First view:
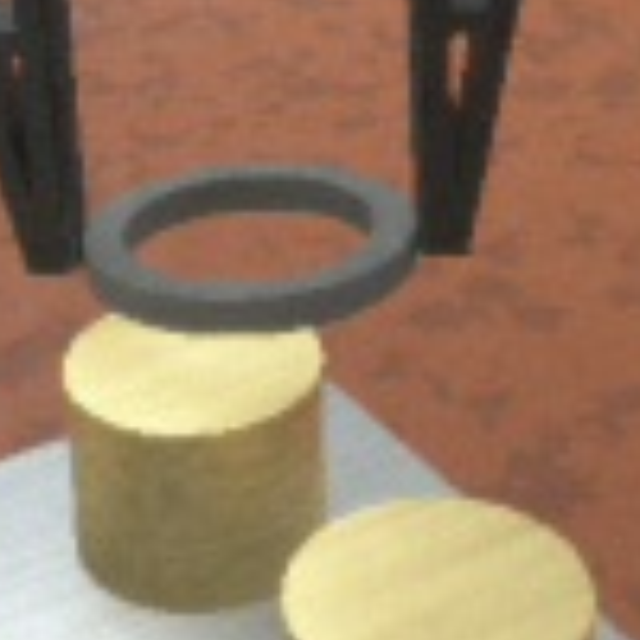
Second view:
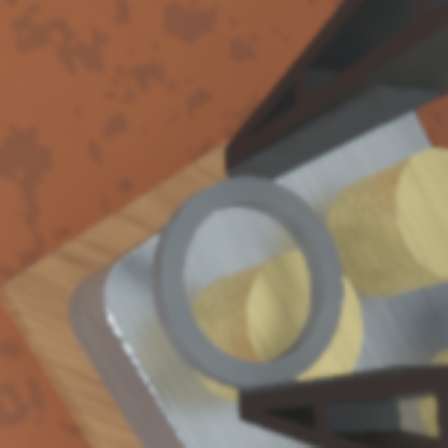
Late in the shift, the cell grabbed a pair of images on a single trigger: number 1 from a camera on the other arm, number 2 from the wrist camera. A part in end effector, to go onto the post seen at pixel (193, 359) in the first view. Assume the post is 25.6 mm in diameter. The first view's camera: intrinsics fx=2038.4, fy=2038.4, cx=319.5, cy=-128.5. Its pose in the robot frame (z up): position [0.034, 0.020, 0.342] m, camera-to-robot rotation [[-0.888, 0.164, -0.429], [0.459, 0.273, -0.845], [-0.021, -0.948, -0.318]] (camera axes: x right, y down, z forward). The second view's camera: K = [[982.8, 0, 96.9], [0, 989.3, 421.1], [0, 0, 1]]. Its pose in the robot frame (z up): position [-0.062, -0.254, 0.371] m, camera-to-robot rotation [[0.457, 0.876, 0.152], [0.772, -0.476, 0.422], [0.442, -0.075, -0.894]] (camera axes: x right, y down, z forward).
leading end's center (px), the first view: (251, 261)
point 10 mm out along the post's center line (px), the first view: (189, 270)
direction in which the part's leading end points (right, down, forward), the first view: [0.05, 0.97, 0.25]
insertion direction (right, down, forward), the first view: [0.02, 0.95, 0.32]
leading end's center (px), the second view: (243, 286)
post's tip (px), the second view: (306, 322)
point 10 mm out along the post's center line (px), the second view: (344, 312)
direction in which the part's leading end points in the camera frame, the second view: [-0.37, 0.05, 0.93]
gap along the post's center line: 2 mm
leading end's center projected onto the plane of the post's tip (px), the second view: (235, 289)
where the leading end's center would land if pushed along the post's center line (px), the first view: (252, 281)
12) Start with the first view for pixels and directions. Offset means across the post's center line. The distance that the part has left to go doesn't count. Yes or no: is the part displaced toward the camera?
No
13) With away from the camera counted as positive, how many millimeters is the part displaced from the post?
15 mm
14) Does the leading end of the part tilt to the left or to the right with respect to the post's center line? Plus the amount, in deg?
1° right
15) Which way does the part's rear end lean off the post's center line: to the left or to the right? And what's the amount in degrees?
1° left
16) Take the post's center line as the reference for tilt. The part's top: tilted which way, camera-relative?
Away from the camera.
